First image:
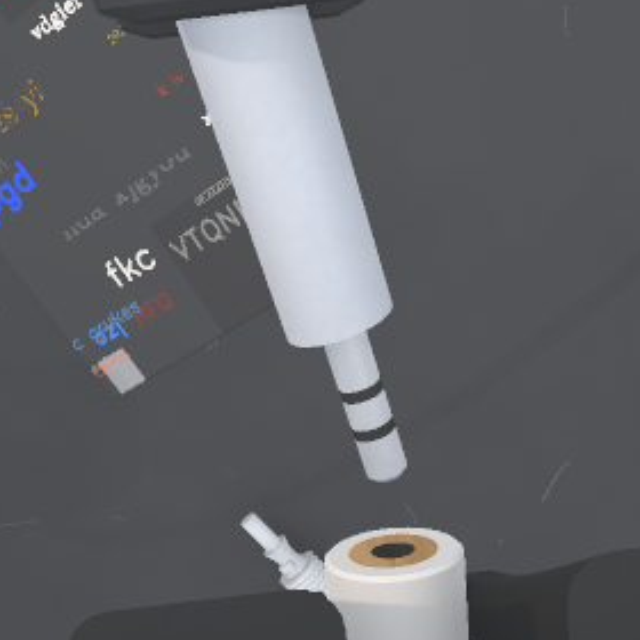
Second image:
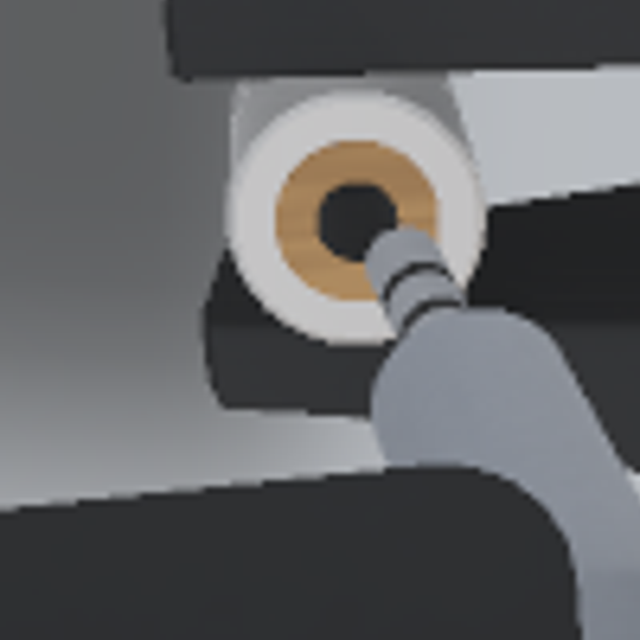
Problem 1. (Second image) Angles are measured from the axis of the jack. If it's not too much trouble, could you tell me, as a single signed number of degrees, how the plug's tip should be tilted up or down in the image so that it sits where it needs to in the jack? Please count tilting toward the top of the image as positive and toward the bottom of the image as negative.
-12°
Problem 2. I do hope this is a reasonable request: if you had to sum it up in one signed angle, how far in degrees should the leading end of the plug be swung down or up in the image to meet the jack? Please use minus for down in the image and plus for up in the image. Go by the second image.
-12°
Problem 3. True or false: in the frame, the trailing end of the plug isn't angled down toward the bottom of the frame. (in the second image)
False
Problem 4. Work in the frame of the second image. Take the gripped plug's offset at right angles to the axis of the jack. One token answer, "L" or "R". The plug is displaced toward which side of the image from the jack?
R
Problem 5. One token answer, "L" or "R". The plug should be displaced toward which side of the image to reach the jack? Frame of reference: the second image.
L
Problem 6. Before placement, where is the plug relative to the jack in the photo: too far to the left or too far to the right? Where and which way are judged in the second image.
It's too far to the right.
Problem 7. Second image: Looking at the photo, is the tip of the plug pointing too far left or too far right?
It's pointing too far left.
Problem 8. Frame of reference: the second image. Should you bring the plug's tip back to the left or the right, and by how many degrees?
The right, 10°
